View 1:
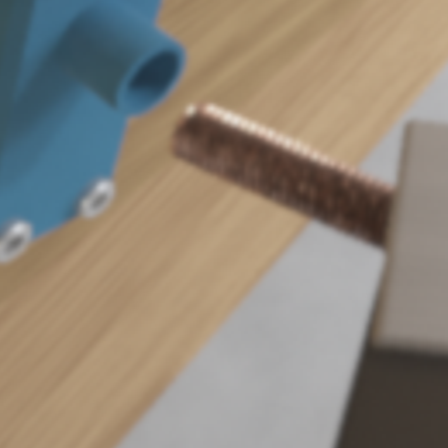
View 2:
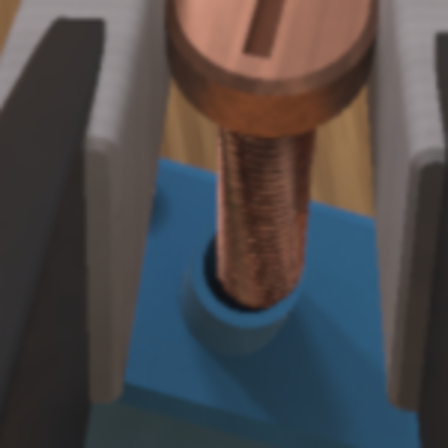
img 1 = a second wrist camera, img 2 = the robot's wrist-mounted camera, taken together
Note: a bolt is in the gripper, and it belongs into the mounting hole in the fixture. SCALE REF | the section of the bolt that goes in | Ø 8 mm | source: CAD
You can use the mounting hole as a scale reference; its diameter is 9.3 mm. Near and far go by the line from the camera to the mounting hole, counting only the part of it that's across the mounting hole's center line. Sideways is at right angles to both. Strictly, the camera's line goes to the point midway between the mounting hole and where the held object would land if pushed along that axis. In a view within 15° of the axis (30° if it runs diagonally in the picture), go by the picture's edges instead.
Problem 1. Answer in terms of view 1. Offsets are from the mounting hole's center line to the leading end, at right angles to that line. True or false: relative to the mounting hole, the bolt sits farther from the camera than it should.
False
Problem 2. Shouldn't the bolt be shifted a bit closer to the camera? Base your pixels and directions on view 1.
No
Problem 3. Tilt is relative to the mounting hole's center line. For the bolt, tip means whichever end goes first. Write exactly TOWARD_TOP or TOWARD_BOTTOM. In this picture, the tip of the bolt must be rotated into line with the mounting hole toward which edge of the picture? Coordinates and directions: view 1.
TOWARD_TOP
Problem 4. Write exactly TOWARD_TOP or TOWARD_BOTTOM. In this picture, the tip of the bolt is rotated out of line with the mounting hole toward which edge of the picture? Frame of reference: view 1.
TOWARD_BOTTOM
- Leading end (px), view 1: [189, 129]
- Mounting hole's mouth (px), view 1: [152, 79]
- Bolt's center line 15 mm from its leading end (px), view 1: [289, 174]
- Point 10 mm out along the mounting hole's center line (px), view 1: [207, 120]
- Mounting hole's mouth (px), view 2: [248, 266]
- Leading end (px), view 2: [261, 266]
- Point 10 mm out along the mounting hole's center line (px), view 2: [263, 234]
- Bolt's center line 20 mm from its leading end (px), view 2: [265, 160]
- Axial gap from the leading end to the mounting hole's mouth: 9.6 mm
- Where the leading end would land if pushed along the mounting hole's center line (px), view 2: [246, 295]
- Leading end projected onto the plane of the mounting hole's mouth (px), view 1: [135, 89]
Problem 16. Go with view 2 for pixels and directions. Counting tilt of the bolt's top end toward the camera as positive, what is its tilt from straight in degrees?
-4°
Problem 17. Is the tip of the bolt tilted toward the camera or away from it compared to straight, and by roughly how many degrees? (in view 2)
Toward the camera, 4°
